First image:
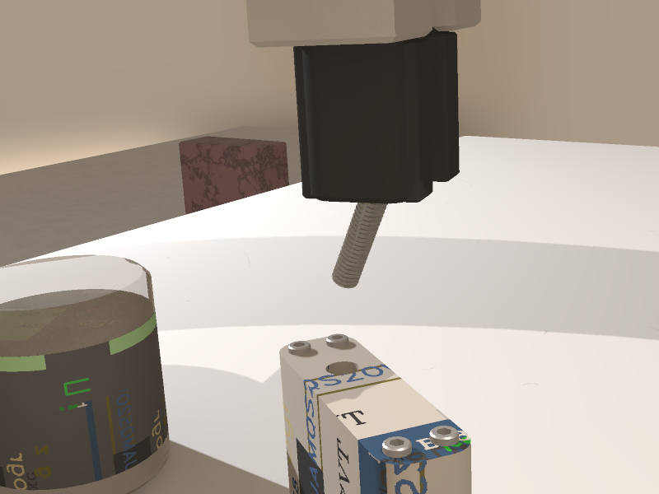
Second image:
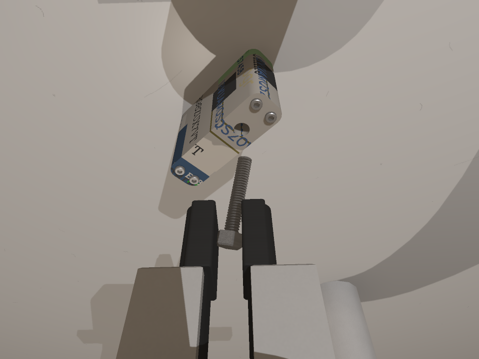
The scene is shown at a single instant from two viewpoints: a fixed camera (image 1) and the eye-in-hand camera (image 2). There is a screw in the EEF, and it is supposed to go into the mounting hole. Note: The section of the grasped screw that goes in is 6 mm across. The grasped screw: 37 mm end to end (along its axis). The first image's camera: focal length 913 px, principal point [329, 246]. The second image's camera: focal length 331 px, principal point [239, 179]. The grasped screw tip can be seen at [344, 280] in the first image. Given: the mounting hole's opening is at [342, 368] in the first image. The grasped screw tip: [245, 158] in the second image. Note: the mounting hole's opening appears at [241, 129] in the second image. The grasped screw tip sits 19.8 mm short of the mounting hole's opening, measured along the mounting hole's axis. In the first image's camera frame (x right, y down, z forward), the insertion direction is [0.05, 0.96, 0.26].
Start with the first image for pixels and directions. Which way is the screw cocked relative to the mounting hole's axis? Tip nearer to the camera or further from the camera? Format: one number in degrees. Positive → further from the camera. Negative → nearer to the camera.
21
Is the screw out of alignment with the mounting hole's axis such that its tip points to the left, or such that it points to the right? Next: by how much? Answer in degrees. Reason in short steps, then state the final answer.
Tip at [344, 280]
20 mm back along its center line: [371, 204]
If it were straight, that would be at [339, 187]
The difference has a component of 30.7 px to the right
At about 4.92 px/mm, that's 30.7 / 4.92 = 6.2 mm
Its back end leans asin(6.2 / 20) = 18° that way, so its tip points to the left
Final answer: 18° left
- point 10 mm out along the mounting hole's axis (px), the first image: [340, 324]
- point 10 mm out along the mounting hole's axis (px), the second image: [242, 142]
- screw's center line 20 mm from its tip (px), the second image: [236, 204]
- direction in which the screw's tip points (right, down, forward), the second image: [0.18, -0.92, 0.36]
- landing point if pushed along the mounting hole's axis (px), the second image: [244, 131]
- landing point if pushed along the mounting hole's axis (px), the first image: [349, 366]
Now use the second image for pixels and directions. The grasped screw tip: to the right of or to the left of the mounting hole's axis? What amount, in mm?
1.1 mm right
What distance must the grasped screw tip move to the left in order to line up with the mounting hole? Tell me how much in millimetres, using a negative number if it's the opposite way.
1.1
